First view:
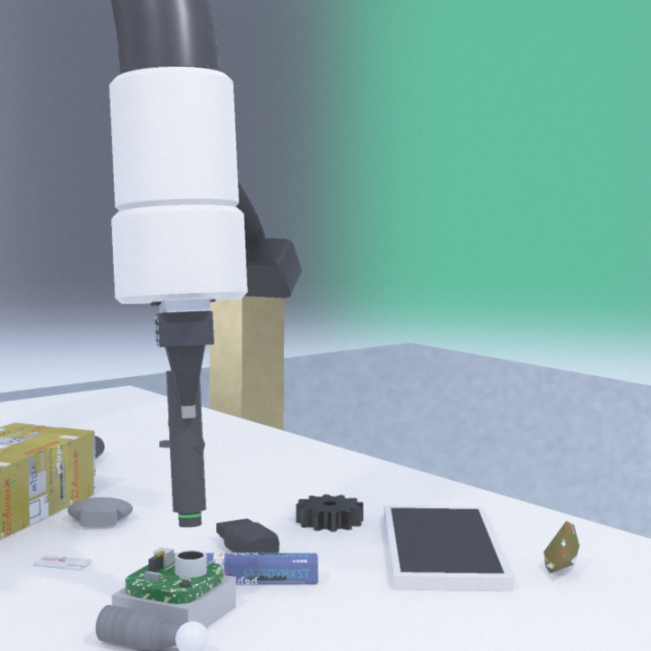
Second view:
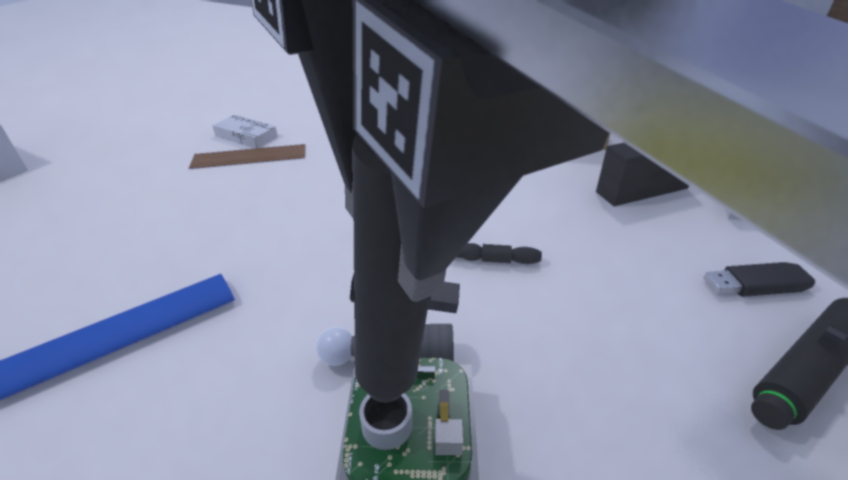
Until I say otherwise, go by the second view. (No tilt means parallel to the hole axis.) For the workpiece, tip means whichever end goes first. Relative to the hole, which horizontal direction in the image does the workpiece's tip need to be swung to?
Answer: Right
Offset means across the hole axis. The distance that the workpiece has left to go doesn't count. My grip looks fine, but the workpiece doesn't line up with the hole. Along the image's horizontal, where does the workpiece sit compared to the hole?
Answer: To the right of it.
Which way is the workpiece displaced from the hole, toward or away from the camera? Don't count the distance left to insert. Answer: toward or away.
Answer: toward
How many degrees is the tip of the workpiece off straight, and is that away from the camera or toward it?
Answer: 7°, away from the camera
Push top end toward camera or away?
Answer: away
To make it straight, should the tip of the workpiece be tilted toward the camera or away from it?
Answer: The tip should be tilted 7° toward the camera.
